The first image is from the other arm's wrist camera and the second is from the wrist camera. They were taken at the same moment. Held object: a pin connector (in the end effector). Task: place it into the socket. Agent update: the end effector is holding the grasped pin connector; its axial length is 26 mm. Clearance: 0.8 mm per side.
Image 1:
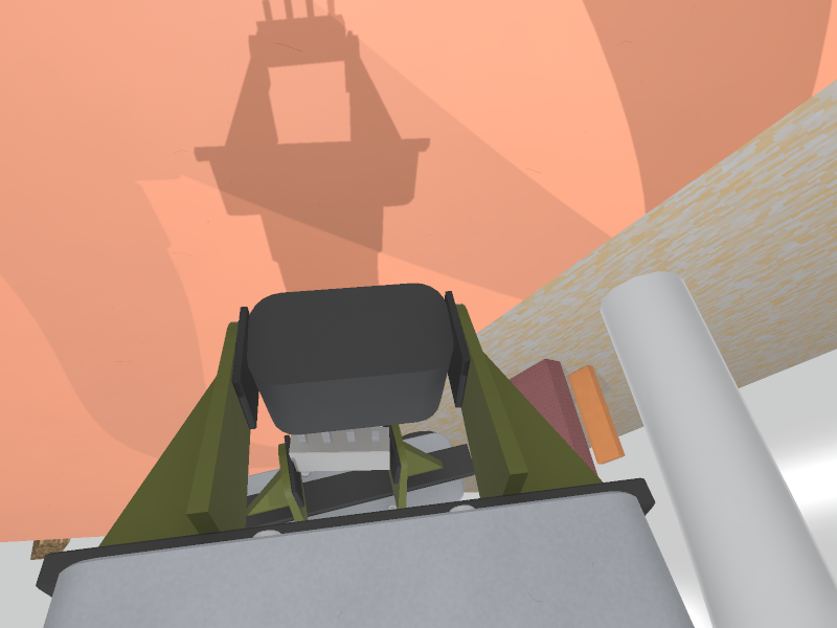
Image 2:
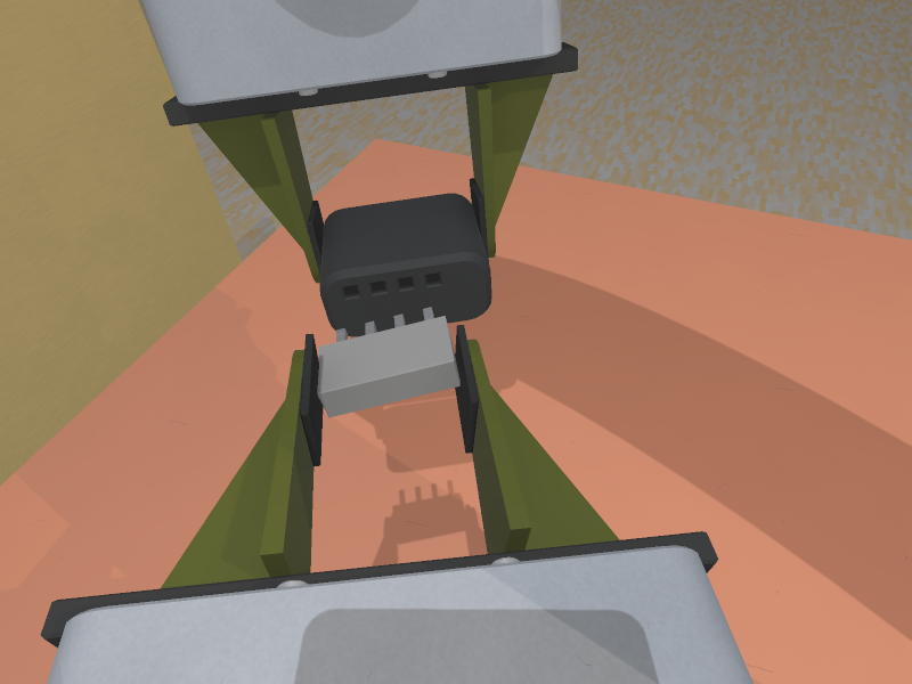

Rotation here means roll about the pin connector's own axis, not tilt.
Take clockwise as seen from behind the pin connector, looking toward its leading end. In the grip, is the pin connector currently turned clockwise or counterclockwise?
Counterclockwise

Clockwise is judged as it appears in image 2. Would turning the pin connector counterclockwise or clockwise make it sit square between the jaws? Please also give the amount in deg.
13° clockwise

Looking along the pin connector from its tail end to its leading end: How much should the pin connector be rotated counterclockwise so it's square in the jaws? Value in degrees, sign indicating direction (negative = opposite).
-13

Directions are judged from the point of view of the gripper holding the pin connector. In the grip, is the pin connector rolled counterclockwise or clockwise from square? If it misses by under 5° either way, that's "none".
Counterclockwise
